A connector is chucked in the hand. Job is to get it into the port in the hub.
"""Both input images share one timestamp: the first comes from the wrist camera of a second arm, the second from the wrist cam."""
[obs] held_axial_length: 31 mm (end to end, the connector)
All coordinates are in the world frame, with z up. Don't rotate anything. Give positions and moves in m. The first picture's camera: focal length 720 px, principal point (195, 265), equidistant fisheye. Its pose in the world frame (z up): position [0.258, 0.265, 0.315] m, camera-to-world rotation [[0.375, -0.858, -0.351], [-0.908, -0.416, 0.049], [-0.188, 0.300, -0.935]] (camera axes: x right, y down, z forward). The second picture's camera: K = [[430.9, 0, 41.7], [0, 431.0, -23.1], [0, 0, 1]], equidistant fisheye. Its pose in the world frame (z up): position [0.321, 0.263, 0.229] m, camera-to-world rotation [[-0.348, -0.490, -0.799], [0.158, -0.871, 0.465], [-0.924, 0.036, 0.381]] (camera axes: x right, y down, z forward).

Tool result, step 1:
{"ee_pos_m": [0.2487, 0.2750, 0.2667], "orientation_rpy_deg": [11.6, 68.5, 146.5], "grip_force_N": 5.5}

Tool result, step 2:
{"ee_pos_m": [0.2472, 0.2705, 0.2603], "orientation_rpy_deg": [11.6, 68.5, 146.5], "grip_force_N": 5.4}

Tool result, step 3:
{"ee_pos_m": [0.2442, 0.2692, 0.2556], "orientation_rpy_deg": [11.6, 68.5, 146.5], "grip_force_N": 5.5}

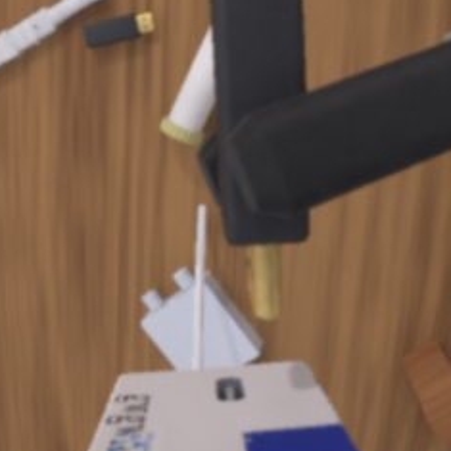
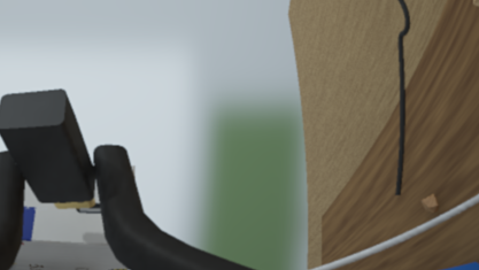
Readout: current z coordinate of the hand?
0.2556
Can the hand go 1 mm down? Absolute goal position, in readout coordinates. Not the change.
[0.2442, 0.2692, 0.2546]
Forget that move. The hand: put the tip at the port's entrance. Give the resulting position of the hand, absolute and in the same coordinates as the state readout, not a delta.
[0.2337, 0.2685, 0.2539]
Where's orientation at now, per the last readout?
[11.6, 68.5, 146.5]
